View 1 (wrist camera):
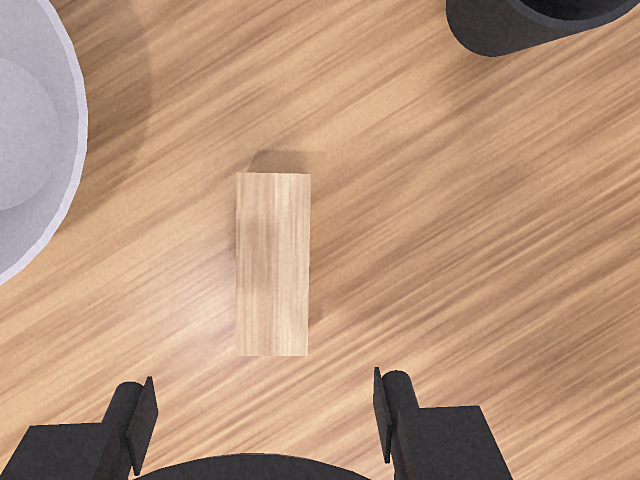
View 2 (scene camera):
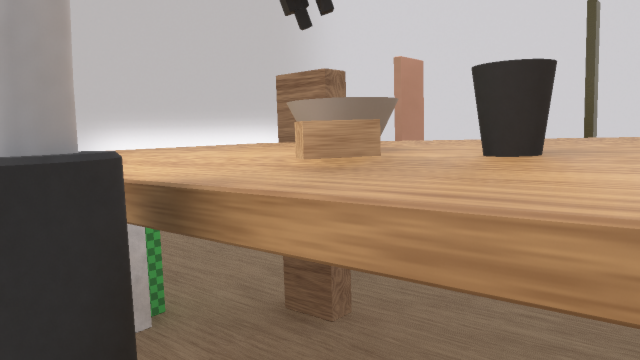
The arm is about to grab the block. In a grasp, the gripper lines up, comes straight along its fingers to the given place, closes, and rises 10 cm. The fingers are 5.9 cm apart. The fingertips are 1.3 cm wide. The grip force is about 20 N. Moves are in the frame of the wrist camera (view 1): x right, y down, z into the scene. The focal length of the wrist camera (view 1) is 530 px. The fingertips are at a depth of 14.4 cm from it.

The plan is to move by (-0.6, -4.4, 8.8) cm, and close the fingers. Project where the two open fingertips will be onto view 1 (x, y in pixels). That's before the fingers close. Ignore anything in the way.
(205, 234) and (340, 230)

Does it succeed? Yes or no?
No
